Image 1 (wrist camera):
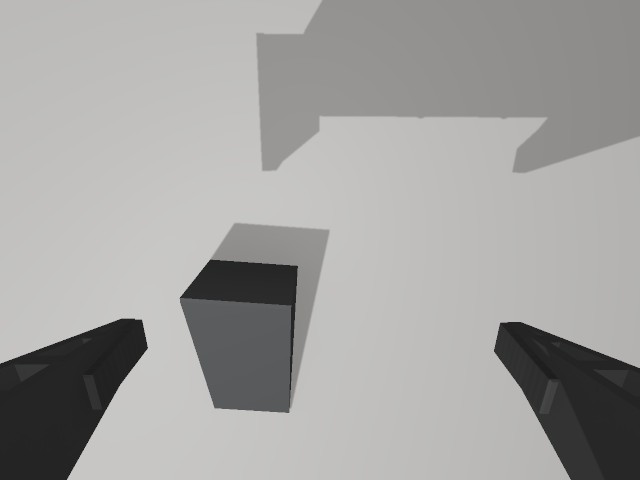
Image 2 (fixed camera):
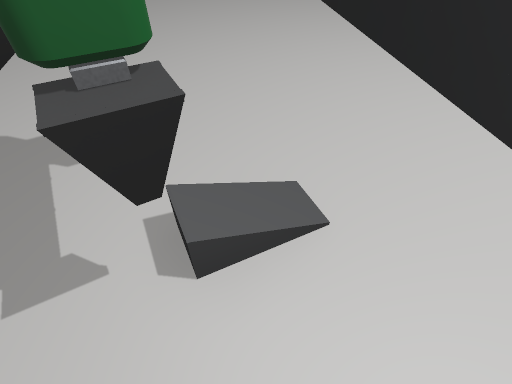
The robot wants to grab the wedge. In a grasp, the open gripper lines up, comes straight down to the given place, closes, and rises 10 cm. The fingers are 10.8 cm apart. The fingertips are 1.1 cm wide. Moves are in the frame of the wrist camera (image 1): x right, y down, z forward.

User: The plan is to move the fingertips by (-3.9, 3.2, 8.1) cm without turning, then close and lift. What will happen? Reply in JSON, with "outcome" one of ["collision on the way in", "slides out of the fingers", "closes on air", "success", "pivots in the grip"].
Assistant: {"outcome": "success"}

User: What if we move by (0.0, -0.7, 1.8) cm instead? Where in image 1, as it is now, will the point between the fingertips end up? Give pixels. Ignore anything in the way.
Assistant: (320, 300)

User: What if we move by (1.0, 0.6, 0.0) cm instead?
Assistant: (352, 355)

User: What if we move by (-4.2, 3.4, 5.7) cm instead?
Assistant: (232, 373)

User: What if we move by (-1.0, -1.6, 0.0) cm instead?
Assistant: (289, 282)

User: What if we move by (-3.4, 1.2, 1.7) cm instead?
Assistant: (224, 355)

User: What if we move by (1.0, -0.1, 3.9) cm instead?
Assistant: (344, 307)
